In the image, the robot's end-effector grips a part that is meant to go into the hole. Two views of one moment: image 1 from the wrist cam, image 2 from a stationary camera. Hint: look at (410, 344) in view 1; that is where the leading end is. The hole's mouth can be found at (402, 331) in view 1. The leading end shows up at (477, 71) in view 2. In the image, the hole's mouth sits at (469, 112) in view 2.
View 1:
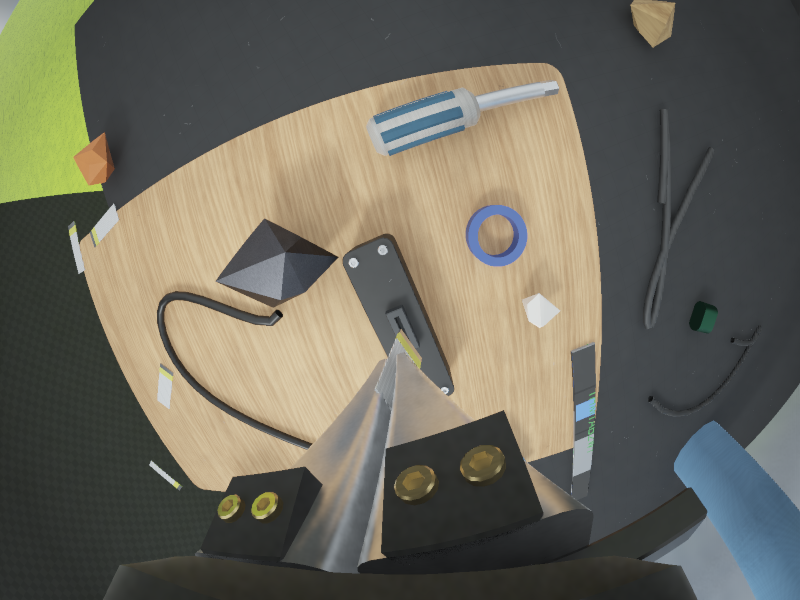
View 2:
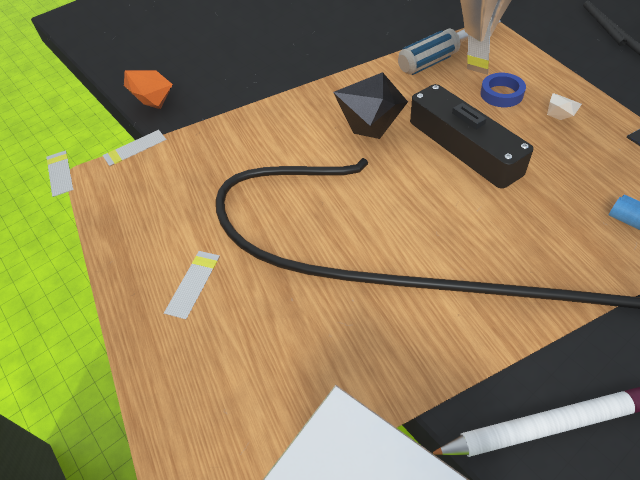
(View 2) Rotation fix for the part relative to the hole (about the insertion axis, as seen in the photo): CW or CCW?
CW
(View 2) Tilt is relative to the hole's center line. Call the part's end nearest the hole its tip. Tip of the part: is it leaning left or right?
Right.
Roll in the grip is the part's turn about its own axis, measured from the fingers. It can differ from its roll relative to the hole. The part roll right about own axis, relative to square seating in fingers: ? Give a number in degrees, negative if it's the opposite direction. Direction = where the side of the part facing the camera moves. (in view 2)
+11.6
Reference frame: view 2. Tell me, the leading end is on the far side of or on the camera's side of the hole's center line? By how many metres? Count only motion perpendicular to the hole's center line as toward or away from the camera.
far side, 0.007 m
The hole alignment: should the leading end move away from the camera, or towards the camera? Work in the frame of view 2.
towards
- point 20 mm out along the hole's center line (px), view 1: (402, 350)
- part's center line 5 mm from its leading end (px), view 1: (409, 349)
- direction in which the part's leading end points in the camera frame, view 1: [0.13, -0.24, 0.96]
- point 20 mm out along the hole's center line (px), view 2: (474, 87)
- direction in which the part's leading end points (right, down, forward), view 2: [0.19, 0.64, 0.74]
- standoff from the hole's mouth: 0.027 m
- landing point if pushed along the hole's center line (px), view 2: (470, 106)
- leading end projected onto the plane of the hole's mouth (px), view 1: (410, 319)
